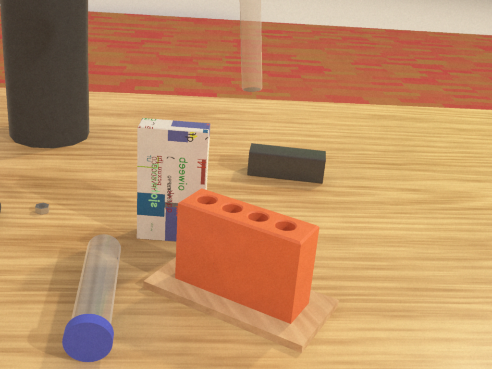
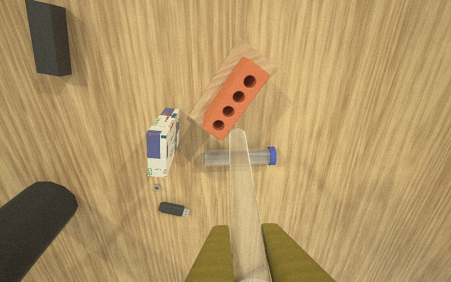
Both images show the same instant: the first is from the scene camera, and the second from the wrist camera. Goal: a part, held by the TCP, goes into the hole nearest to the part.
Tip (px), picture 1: (252, 89)
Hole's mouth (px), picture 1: (232, 207)
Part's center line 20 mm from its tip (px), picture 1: (251, 54)
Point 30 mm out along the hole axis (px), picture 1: (235, 162)
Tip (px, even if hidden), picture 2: (237, 135)
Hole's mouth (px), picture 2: (228, 112)
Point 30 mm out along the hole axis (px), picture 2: (230, 121)
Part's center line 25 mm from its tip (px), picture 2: (239, 155)
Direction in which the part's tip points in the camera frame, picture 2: [0.00, -0.50, 0.87]
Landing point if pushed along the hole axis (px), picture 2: (229, 106)
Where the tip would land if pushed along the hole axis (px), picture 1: (242, 208)

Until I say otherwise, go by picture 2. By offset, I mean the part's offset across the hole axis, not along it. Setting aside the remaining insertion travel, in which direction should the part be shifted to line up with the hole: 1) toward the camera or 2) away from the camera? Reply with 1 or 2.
2

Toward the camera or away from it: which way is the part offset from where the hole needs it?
Toward

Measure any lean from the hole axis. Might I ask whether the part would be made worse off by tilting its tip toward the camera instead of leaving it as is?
Yes

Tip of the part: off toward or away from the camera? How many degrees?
Toward, 4°

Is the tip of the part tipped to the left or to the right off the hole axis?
Right

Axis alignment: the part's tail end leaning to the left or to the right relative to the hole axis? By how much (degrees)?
5° left

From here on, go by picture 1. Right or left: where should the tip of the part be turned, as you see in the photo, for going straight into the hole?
left
